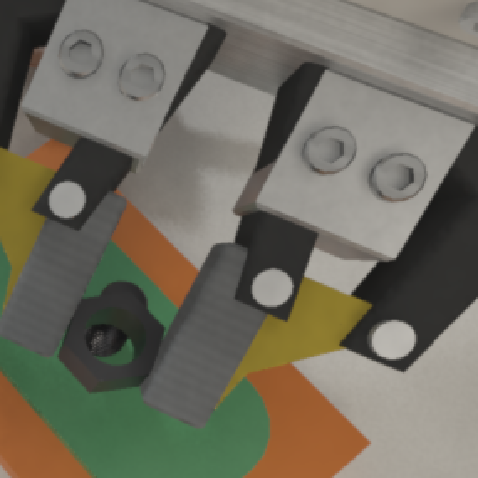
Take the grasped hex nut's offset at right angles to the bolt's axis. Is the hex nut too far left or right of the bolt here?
left
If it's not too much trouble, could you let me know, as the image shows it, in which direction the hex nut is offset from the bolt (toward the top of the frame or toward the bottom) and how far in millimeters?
Toward the bottom of the frame, 8.7 mm
